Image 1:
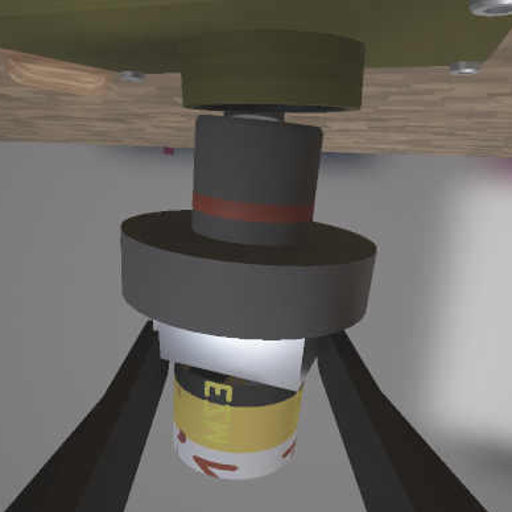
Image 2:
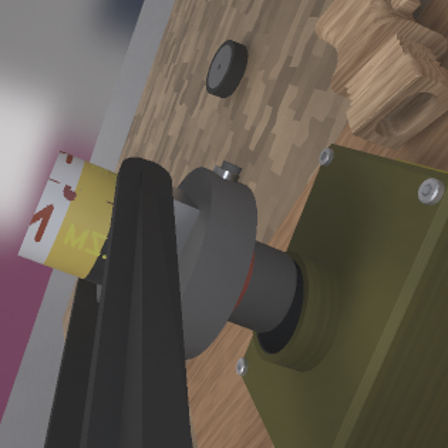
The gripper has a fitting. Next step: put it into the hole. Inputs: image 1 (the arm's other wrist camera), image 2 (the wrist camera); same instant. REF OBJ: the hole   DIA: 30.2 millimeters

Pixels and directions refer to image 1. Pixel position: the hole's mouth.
[271, 108]

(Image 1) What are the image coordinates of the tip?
[260, 121]

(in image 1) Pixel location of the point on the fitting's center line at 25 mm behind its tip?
[251, 237]

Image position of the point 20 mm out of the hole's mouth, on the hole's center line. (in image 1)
[270, 207]

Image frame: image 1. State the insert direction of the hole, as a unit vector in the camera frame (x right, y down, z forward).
[0.01, -0.93, -0.37]

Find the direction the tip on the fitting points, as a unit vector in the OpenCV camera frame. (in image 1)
[0.10, -0.93, -0.36]

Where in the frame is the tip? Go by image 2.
[273, 292]

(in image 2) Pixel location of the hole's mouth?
[278, 305]

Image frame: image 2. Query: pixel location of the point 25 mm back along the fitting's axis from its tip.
[205, 266]

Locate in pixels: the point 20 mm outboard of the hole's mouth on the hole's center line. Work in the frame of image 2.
[221, 287]

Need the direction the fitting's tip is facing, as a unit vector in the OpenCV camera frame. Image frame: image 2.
[0.91, 0.37, 0.16]

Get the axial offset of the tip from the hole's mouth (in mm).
2

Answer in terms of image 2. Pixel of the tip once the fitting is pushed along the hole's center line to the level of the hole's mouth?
[279, 294]

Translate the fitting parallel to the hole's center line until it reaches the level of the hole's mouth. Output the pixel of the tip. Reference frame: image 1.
[260, 109]

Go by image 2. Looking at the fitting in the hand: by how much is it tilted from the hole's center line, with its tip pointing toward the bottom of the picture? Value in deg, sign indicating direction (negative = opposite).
4

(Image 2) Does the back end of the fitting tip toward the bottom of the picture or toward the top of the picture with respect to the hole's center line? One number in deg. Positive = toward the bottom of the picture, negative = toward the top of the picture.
-4

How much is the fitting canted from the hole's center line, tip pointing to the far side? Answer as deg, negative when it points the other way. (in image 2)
3

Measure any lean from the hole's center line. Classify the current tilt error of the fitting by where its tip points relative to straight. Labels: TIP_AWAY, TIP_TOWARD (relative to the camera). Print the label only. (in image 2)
TIP_AWAY

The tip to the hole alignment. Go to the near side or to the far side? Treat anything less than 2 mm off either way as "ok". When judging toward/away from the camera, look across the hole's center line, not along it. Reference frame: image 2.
ok

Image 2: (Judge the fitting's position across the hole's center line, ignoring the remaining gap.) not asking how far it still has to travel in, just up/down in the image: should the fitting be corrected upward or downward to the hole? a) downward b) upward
a

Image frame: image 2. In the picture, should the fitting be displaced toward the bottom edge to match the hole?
Yes
